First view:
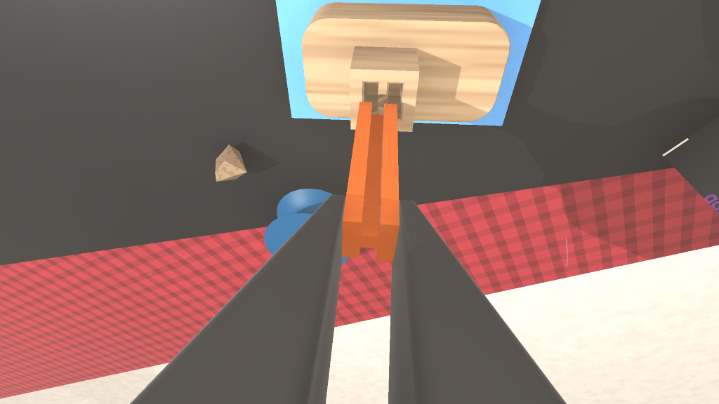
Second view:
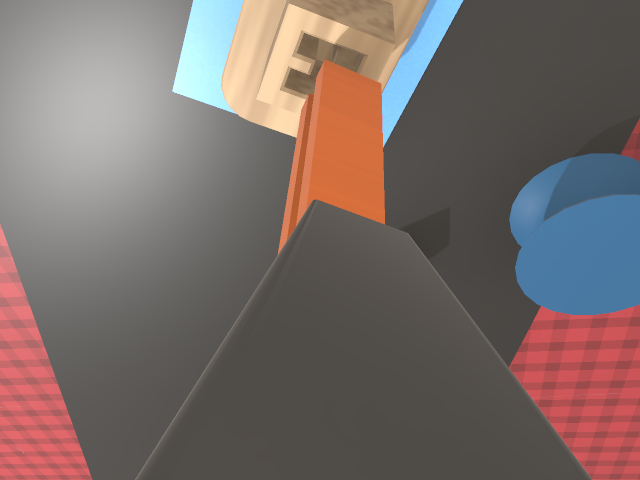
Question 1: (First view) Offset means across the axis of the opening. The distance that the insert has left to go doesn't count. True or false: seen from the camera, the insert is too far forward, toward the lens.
False
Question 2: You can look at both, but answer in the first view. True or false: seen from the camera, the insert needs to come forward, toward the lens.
True
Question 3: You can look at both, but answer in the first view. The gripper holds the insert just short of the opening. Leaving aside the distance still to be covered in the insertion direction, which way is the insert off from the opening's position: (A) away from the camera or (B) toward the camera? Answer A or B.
A
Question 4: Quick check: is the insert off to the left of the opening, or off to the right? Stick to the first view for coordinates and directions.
It's off to the left.
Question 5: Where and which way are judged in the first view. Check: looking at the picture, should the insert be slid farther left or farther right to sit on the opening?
Farther right
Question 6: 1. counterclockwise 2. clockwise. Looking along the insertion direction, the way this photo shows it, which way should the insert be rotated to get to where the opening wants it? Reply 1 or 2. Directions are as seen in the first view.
1
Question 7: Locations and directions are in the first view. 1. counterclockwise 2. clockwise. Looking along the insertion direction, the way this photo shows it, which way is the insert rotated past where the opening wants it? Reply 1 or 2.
2
